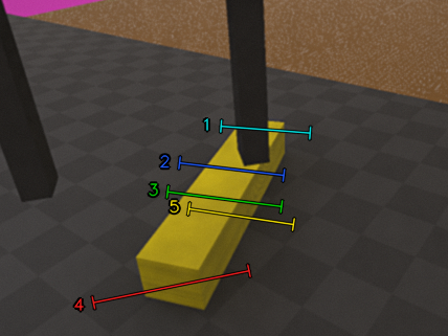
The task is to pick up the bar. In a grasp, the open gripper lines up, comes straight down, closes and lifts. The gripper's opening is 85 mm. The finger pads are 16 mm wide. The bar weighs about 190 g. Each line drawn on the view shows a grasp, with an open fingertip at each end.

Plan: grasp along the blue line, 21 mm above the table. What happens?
It's held firmly, and lifts cleanly.
